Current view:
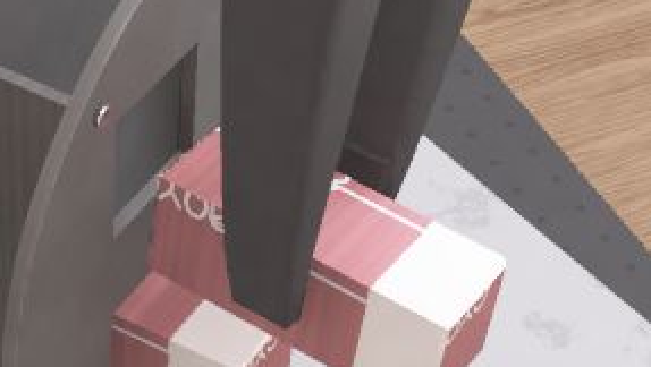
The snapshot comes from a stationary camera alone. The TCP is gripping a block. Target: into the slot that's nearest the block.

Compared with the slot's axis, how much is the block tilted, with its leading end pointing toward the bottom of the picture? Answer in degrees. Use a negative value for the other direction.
-4

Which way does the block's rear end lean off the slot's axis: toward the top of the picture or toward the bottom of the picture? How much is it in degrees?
Down, 4 degrees

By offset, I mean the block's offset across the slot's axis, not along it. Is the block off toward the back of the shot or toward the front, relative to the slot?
Toward the back

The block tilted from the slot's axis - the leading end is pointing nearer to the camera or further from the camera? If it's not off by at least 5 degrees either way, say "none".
none

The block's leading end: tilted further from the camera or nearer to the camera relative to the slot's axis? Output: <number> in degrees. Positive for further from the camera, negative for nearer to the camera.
1

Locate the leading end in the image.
(186, 190)

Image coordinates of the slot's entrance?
(155, 140)

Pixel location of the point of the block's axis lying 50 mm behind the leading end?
(388, 298)

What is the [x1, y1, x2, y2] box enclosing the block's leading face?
[148, 120, 223, 261]

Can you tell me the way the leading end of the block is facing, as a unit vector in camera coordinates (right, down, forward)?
[-0.84, -0.45, 0.30]

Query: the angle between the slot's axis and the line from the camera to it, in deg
67 degrees

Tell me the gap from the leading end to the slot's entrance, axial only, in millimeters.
7.7 mm

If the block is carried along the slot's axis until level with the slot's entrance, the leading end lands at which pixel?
(155, 177)
